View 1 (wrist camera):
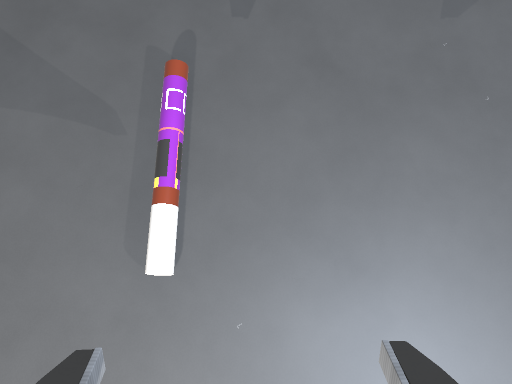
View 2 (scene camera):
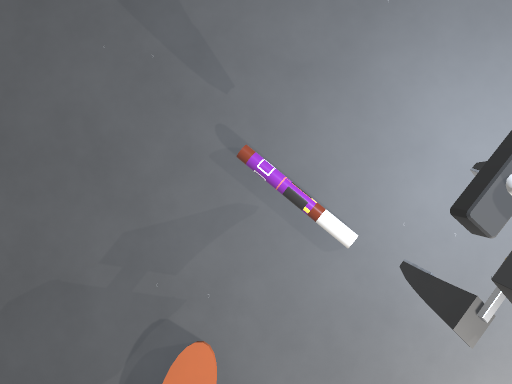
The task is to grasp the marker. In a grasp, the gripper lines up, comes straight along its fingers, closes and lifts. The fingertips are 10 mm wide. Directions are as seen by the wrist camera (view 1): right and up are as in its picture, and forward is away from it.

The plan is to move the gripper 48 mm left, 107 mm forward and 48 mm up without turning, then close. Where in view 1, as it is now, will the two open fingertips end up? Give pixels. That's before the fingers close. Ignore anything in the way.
[89, 205] and [247, 203]

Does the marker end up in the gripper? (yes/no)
yes

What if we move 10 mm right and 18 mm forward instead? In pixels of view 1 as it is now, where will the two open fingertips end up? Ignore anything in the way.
[148, 339] and [391, 332]

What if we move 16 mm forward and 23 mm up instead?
[120, 279] and [366, 274]

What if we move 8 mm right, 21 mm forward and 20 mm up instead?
[144, 284] and [384, 279]
